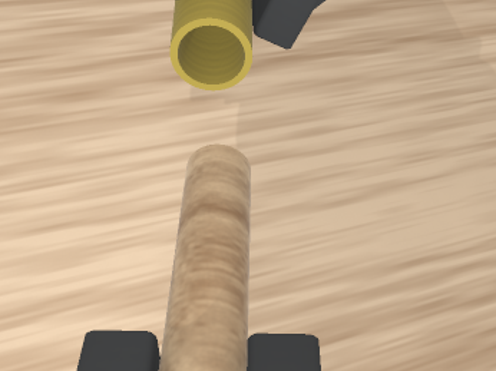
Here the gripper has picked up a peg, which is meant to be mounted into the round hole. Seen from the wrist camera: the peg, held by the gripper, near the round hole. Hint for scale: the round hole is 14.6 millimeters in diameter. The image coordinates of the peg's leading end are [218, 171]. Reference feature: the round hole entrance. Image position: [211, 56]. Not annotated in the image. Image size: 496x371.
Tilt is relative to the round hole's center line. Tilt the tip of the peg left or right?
Left

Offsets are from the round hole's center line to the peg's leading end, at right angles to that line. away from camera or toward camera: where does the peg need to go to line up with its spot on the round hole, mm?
toward camera, 5 mm

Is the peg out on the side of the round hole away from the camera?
Yes
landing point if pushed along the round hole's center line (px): [221, 77]
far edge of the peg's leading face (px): [217, 196]

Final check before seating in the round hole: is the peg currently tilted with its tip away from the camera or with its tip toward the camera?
It is tilted with its tip 8° away from the camera.

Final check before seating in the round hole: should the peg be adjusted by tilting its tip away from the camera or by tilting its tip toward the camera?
It should be adjusted by tilting its tip 8° toward the camera.
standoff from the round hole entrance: 29 mm
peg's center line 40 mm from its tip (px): [206, 335]
